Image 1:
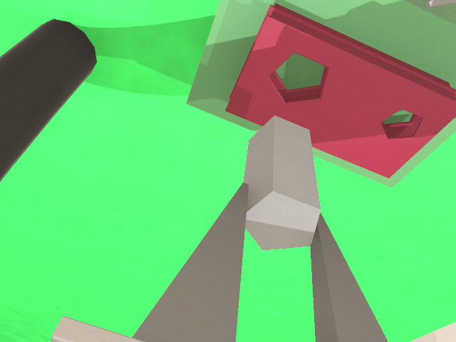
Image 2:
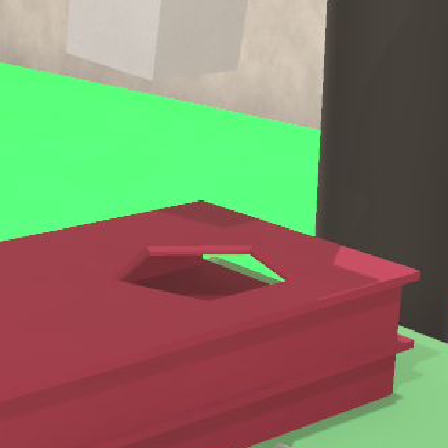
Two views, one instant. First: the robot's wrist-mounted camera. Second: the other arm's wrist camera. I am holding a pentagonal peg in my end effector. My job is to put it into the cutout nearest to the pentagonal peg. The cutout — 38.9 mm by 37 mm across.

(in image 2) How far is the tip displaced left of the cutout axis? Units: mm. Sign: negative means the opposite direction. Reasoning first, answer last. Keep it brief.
Tip at (152, 53), cutout at (203, 268)
Gap along the axis ≈ 45.3 mm
Pushed straight in, it lands at (152, 247)
Its miss has a component of 50.1 px left
Scale that way ≈ 4.29 px/mm
Offset = 50.1 / 4.29 = 11.7 mm
=> +11.7
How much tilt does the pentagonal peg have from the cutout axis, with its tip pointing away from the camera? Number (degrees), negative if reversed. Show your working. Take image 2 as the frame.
If it were straight, the pentagonal peg would be seen about 82° from end-on
It's seen about 74° from end-on
Its back end leans 82 - 74 = 8° closer to the camera, so its tip points farther from the camera
=> +8
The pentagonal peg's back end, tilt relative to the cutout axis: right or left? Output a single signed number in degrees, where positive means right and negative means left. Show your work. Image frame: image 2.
Tip at (152, 53)
10 mm back along its center line: (156, 7)
If it were straight, that would be at (151, 6)
The difference has a component of 5.1 px right
At about 4.54 px/mm, that's 5.1 / 4.54 = 1.1 mm
Its back end leans asin(1.1 / 10) = 6° that way, so its tip points left
=> +6
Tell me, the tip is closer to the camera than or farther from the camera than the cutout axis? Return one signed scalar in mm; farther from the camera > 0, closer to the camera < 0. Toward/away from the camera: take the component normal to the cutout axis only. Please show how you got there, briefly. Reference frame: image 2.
Image 2: tip at (152, 53), cutout at (203, 268)
Image 1: tip at (280, 143), cutout at (298, 81)
Let g be the gap along the axis, d the offset away from image 2's camera, and s the offset to the right in image 2
s ≈ -11.7 mm
In image 2 it looks 47.9 mm out along the axis: 0.95 g + 0.31 d + 0.01 s = 47.9
In image 1 it looks -8.3 mm across the axis (right is positive): -0.88 d - 0.48 s = -8.3
Solving: g = 45.4 mm, d = 15.8 mm
=> +15.8
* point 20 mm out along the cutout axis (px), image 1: (297, 97)
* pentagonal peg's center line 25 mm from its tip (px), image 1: (280, 165)
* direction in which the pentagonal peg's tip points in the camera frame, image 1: [0.12, -0.57, 0.81]
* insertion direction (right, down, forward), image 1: [0.18, -0.70, 0.69]
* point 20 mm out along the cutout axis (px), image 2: (204, 181)
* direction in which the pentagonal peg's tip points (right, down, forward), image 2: [-0.10, 0.84, 0.53]
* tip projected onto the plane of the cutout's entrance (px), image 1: (285, 102)
